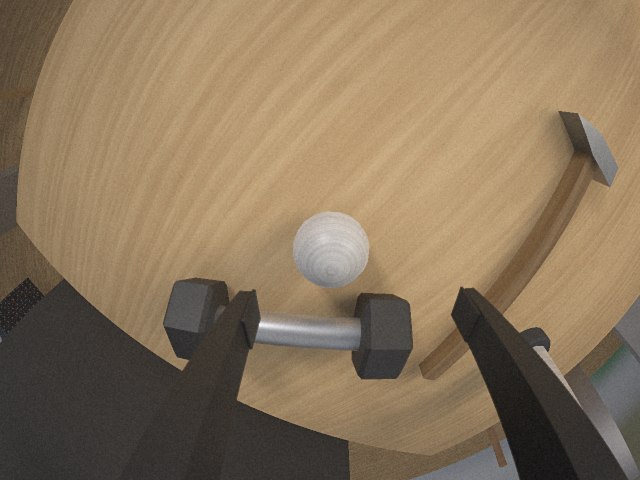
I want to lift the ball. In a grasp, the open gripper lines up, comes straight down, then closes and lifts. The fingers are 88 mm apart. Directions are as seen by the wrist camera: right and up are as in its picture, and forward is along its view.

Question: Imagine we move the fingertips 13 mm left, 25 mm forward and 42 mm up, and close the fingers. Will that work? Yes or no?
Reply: No

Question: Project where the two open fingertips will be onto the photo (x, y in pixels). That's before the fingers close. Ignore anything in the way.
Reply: (245, 212) and (412, 213)

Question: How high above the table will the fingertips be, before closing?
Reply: 33 mm

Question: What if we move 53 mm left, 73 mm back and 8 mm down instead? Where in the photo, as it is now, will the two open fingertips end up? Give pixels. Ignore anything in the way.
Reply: (36, 366) and (371, 450)
